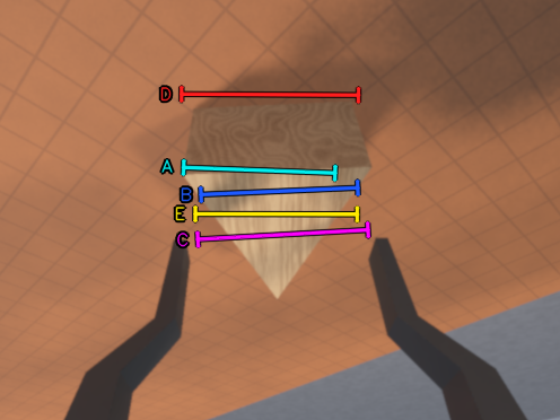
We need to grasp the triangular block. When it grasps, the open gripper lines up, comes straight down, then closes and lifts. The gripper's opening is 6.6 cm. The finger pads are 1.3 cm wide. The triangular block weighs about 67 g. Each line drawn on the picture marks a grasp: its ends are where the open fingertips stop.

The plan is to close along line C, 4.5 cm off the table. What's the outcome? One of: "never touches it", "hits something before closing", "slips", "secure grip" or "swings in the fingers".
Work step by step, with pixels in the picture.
Open fingertips: [197, 239] and [368, 229]
Way in: clear.
Between the pads: nothing. They close 0.4 cm short of it.
Answer: never touches it
